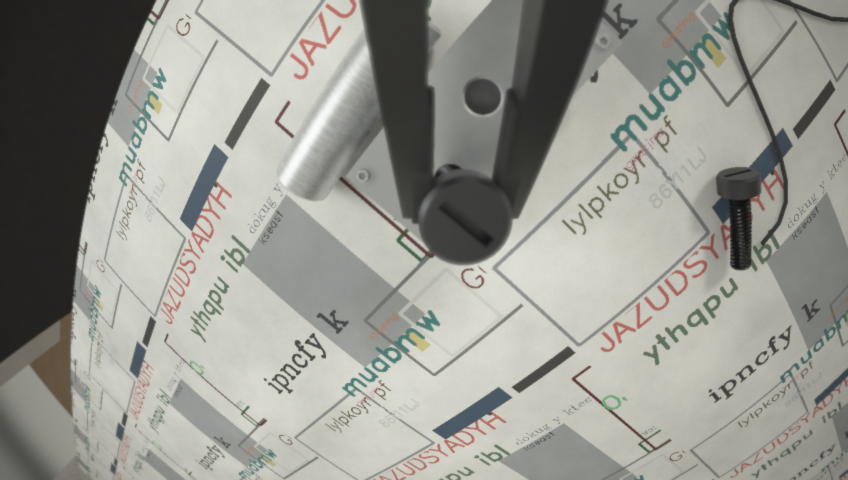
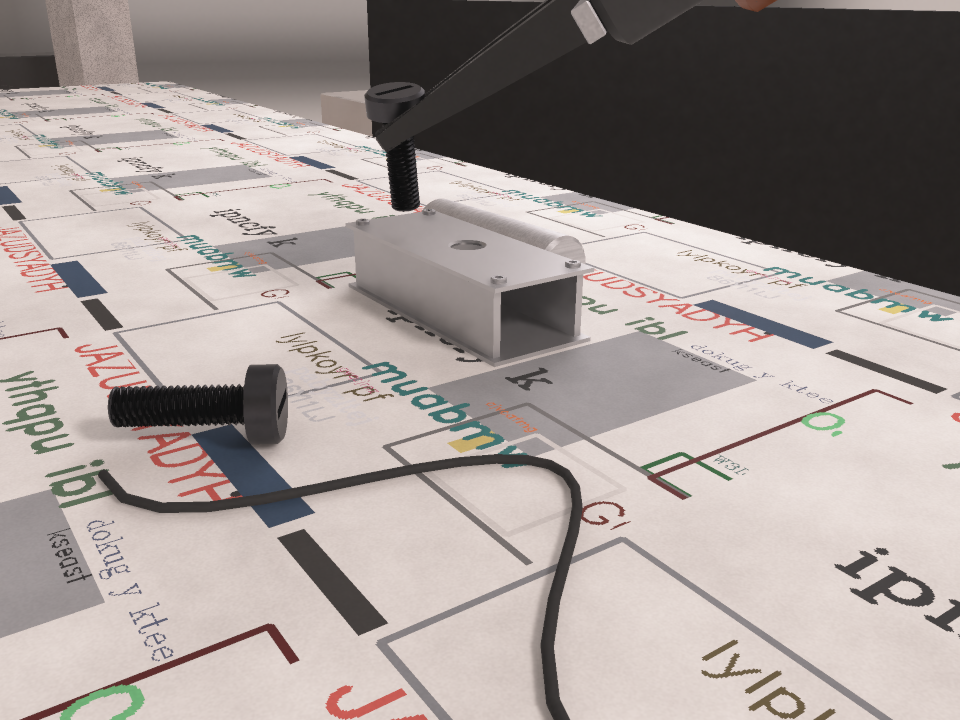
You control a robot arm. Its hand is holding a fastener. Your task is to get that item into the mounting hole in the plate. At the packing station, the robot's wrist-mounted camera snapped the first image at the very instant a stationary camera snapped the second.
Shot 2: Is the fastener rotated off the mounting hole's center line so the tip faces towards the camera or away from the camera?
Away
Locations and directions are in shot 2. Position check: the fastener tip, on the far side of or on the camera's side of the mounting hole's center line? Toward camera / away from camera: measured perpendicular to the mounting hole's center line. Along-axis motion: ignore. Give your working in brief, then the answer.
Tip at [405, 206], mounting hole at [467, 244]
Gap along the axis ≈ 11.4 mm
Pushed straight in, it lands at [406, 233]
Its miss has a component of 12.0 px away from the camera
Scale that way ≈ 0.65 px/mm
Offset = 12.0 / 0.65 = 18.5 mm
So: Far side
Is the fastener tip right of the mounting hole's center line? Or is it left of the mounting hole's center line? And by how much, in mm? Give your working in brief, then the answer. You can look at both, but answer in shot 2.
Tip at [405, 206], mounting hole at [467, 244]
Gap along the axis ≈ 11.4 mm
Pushed straight in, it lands at [406, 233]
Its miss has a component of 60.5 px left
Scale that way ≈ 2.5 px/mm
Offset = 60.5 / 2.5 = 24.2 mm
So: Left, 24.2 mm
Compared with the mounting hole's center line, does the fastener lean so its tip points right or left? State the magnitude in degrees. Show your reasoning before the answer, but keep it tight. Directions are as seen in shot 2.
Tip at [405, 206]
30 mm back along its center line: [398, 134]
If it were straight, that would be at [403, 130]
The difference has a component of 4.7 px left
At about 2.58 px/mm, that's 4.7 / 2.58 = 1.8 mm
Its rear end leans asin(1.8 / 30) = 3° that way, so its tip points right
So: Right, 3°
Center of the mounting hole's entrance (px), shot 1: [482, 96]
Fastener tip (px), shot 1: [449, 179]
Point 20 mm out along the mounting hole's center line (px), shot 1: [480, 97]
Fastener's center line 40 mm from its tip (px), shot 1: [463, 214]
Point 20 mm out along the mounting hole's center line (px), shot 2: [467, 194]
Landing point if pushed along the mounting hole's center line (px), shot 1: [453, 173]
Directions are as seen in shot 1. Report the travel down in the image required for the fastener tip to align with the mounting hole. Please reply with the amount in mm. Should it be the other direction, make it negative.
-28.8
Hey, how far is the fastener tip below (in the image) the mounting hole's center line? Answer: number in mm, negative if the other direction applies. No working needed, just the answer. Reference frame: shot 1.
28.8
